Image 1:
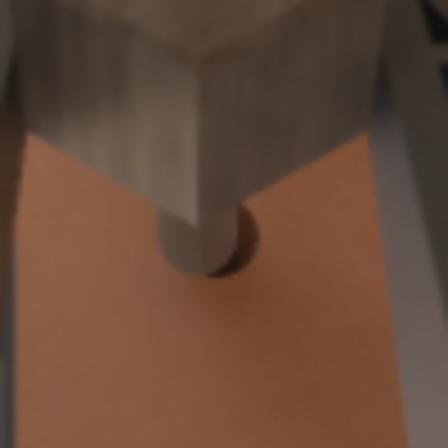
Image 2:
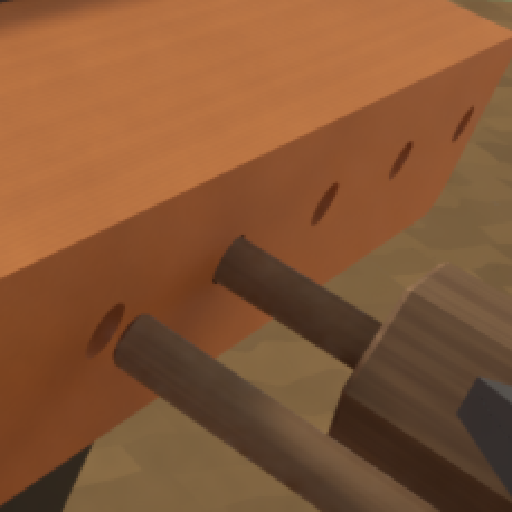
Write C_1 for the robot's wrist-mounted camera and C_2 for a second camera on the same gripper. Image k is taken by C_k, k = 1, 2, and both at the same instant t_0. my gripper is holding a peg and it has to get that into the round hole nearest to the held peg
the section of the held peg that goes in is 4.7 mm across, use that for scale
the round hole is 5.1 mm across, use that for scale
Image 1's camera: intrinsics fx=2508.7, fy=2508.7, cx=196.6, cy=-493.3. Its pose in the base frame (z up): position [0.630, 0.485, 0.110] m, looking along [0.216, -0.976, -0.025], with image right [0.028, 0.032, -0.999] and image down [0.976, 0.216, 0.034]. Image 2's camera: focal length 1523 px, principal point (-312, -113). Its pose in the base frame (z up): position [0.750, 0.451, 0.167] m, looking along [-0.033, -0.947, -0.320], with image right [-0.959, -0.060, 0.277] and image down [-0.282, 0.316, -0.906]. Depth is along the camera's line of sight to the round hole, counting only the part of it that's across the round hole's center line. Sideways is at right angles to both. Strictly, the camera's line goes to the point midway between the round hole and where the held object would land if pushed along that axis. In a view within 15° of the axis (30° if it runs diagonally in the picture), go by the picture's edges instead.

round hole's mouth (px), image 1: (216, 235)
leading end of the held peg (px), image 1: (197, 238)
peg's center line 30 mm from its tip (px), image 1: (197, 16)
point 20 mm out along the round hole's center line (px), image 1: (218, 98)
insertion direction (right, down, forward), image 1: [0.00, 0.60, 0.80]
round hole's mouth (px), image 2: (105, 330)
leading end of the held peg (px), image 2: (128, 337)
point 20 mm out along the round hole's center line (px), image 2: (347, 499)
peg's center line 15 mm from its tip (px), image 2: (310, 463)
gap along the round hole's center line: 2.0 mm
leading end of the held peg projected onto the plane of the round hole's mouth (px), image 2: (105, 321)
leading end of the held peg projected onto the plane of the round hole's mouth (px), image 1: (197, 250)

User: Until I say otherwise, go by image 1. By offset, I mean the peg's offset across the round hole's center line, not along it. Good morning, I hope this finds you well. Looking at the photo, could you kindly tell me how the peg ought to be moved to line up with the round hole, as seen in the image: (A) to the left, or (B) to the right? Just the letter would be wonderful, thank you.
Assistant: B

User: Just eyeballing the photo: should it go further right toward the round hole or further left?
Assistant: It should go further right.

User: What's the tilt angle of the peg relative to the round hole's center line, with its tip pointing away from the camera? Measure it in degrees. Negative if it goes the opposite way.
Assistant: 0

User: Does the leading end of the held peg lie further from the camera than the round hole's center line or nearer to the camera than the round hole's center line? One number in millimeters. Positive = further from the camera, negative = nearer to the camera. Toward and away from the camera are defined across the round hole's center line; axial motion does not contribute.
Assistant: -1.0

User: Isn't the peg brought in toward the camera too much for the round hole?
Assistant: Yes
